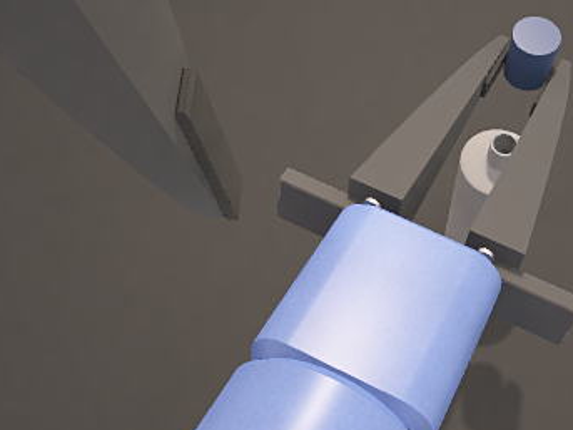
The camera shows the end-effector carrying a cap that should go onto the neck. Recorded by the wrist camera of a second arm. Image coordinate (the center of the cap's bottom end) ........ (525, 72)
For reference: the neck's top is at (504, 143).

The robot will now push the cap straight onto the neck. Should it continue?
Yes. It's lined up and straight, so guide it straight on.
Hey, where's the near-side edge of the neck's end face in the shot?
(501, 155)
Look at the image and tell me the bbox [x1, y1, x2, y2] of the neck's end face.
[490, 131, 519, 156]
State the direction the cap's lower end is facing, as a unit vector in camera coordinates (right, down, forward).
[-0.03, 0.46, 0.89]
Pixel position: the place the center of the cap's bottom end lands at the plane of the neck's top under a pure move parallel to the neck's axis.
(505, 143)
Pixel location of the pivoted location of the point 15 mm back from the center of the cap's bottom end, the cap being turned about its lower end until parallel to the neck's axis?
(533, 47)
